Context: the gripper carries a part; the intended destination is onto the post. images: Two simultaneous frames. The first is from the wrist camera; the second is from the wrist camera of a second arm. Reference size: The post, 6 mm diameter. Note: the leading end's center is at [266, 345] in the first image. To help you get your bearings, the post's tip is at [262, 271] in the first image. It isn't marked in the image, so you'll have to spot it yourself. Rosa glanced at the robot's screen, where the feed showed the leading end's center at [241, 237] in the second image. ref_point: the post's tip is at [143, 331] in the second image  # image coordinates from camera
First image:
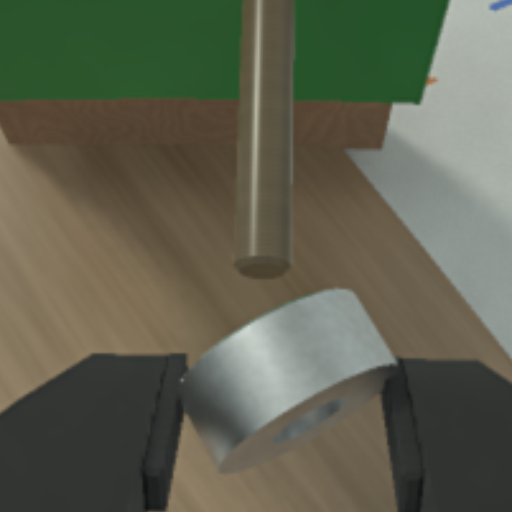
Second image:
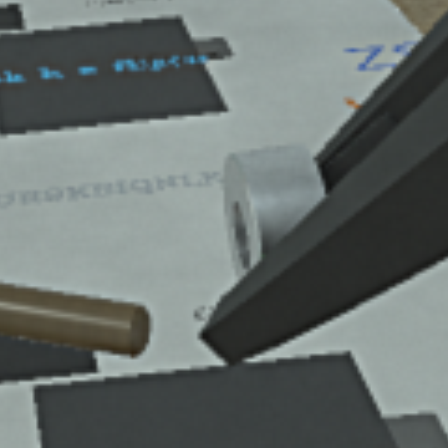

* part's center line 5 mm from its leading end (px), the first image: [294, 394]
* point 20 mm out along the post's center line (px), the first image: [257, 464]
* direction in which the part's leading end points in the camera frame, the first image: [-0.48, -0.83, 0.27]
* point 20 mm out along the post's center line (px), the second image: [320, 360]
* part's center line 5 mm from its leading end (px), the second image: [287, 230]
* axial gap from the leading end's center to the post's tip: 11.6 mm
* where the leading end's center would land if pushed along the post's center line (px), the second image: [138, 223]
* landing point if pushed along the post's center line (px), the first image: [268, 222]
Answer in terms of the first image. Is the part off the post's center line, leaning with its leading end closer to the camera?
no
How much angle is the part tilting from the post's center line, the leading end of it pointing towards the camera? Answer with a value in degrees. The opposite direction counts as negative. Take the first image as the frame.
-2
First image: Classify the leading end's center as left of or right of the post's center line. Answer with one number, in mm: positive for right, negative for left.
0.5
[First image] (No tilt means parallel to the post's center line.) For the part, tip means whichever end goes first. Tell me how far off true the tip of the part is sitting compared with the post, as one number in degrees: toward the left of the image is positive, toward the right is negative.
30°
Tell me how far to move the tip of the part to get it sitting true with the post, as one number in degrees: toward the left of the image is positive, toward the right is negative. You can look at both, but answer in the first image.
-30°
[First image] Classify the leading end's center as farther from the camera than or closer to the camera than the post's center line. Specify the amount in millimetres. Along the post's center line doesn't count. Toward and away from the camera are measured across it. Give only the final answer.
closer, 13.2 mm
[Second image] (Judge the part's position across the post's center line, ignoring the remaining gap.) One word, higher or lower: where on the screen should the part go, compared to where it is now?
lower
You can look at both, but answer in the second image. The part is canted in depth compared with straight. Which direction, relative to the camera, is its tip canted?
Toward the camera
